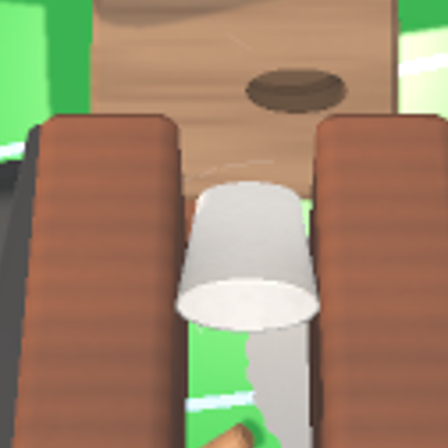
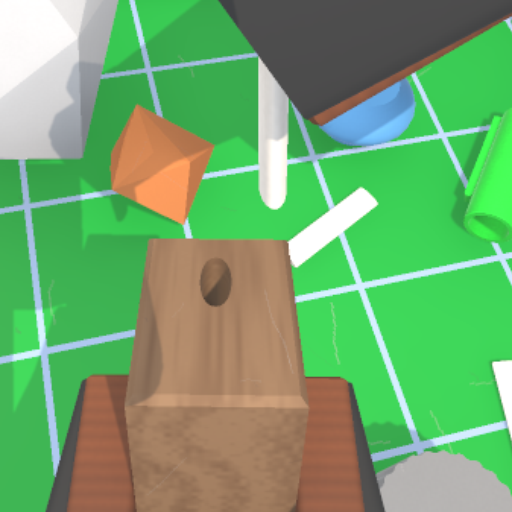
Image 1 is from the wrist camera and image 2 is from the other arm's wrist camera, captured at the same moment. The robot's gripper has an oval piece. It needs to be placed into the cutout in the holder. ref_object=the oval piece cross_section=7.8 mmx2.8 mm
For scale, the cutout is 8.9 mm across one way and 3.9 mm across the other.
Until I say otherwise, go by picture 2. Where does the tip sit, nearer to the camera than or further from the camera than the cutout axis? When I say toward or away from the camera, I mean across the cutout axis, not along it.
Nearer

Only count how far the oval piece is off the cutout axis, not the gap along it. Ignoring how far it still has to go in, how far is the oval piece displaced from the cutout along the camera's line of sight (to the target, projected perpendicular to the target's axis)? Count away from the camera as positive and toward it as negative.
-4.4 mm

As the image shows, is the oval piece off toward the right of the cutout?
Yes

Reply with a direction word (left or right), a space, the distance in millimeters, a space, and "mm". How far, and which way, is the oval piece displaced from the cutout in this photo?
right 5.9 mm

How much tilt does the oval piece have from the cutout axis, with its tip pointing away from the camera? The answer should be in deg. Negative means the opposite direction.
2

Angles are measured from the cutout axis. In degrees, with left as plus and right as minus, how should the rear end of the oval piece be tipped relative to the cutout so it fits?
-3°

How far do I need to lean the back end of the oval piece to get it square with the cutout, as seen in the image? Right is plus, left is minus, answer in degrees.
3°

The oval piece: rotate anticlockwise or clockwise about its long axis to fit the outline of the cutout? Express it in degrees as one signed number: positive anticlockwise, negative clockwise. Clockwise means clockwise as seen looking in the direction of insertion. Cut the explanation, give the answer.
0

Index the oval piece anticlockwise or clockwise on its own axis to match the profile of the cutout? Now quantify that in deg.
0 degrees

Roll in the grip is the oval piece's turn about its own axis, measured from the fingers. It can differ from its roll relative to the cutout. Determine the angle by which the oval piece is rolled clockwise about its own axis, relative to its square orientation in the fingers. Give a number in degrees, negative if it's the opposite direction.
0
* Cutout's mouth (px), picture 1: (296, 90)
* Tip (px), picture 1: (249, 200)
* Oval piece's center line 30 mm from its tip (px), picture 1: (247, 286)
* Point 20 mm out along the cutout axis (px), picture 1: (311, 129)
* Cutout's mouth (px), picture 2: (215, 281)
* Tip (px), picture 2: (272, 187)
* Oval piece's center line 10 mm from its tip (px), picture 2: (273, 99)
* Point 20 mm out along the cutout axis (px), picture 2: (216, 139)
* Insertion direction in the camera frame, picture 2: [0.00, 0.81, 0.58]
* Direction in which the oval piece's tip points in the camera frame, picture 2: [0.05, 0.80, 0.60]
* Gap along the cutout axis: 17.1 mm
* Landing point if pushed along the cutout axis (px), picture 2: (264, 308)
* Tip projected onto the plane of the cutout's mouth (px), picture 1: (244, 157)

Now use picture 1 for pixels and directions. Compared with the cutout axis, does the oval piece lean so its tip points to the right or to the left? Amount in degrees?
Right, 2 degrees

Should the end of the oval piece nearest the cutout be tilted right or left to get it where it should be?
left
